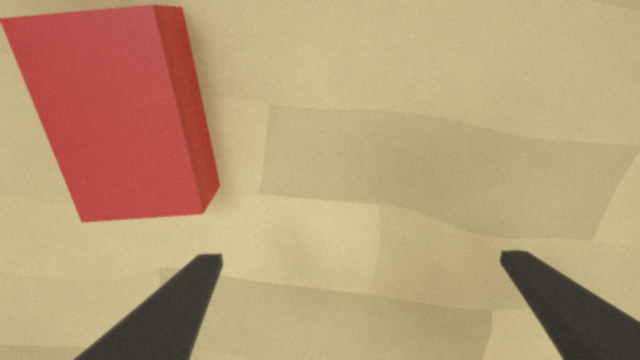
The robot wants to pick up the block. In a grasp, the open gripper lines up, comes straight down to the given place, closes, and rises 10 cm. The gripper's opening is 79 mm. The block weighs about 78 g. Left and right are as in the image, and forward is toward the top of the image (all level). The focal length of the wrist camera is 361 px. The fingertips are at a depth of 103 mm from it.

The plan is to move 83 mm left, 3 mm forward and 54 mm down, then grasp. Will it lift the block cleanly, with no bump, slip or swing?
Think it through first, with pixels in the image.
Open fingertips: [57, 173] and [245, 170]
Their height above the table: 5 mm
Way in: clear.
The fingers overlap it by 20 mm from their tips.
Width at the pads: 47 mm
Once gripped, the pads press on it head-on.
Weight: about 78 g
Center of mass: [130, 117], 25 mm horizontally from the middle of where it's gripped
The pads can hold that.
Answer: Yes
